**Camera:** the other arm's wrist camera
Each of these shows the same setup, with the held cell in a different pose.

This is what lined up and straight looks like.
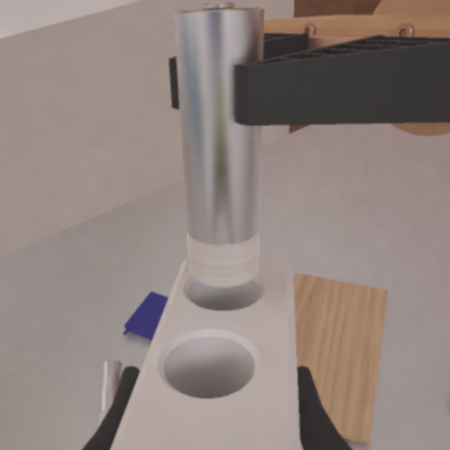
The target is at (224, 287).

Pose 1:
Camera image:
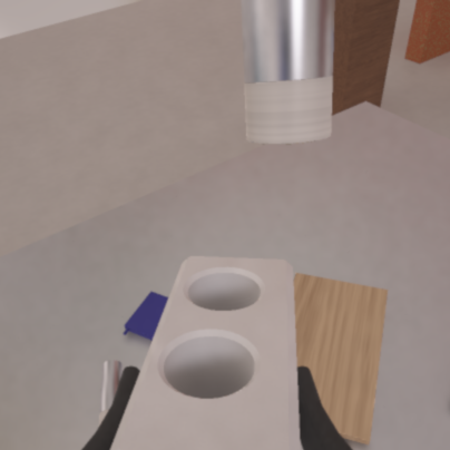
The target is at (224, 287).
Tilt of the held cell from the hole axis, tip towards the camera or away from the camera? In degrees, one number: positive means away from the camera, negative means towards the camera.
-6
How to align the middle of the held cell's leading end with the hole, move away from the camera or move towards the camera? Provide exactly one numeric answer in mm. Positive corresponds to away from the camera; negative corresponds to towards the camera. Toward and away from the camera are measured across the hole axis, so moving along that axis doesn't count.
+3.3
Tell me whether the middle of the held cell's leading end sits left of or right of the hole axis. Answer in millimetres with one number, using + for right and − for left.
+17.2
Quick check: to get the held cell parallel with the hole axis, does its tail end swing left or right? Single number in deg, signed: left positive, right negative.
-3
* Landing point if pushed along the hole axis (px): (280, 294)

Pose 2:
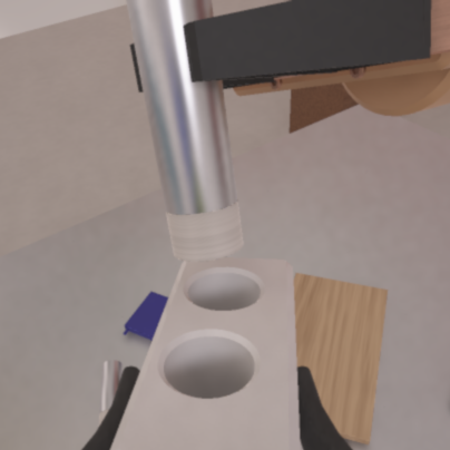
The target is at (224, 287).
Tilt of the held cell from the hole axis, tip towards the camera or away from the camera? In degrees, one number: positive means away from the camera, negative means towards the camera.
-9
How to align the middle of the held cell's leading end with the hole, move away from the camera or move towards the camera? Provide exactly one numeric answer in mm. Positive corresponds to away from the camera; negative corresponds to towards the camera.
-0.2
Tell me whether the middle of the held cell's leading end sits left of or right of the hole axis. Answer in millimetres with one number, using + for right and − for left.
-4.4
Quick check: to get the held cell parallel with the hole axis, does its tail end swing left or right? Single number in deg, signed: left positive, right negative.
-7
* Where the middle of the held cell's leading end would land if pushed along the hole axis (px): (210, 287)

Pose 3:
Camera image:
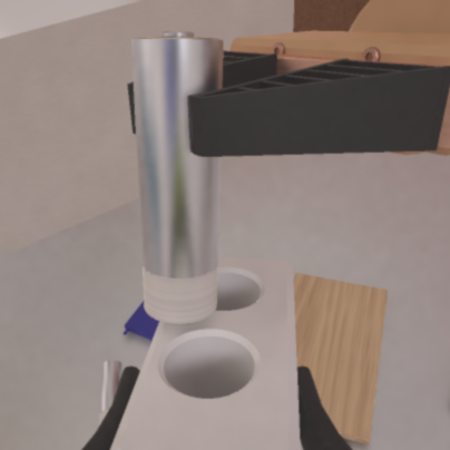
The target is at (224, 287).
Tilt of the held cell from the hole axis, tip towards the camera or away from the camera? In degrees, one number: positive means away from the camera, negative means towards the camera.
-5
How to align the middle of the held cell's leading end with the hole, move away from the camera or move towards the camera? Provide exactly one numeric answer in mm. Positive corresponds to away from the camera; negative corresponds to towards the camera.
+10.5
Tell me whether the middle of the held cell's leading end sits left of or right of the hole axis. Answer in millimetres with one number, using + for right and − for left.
-13.3
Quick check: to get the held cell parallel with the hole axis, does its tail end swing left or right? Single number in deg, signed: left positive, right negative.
+3
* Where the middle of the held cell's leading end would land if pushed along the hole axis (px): (181, 308)

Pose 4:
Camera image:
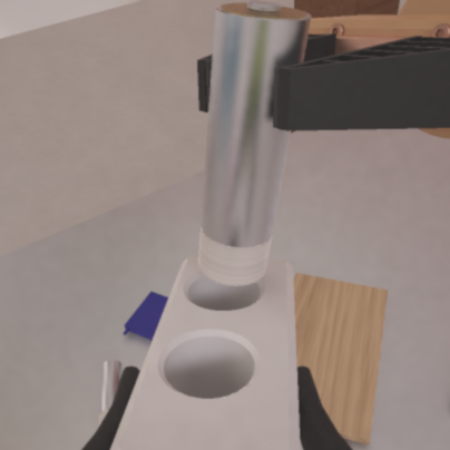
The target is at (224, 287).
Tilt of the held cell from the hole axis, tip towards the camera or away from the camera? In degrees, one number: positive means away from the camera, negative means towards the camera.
+7
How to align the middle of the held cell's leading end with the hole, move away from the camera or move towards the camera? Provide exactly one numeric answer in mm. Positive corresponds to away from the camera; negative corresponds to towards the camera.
-2.0
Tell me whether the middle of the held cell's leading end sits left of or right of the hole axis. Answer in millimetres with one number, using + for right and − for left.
+2.6
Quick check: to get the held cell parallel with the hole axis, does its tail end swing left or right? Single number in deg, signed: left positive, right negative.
+6
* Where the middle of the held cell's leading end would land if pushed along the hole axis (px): (232, 283)

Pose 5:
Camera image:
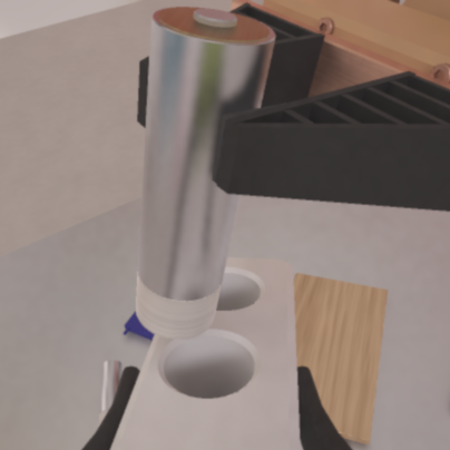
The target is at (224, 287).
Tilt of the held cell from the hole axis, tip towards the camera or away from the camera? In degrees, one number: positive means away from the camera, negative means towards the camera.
+12
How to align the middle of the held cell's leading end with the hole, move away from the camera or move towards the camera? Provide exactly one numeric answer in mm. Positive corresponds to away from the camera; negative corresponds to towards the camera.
+20.8
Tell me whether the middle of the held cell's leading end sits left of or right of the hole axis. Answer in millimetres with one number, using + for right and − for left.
-14.2
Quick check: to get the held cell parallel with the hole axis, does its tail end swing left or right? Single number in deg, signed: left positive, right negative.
+9
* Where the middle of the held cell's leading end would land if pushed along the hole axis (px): (177, 330)
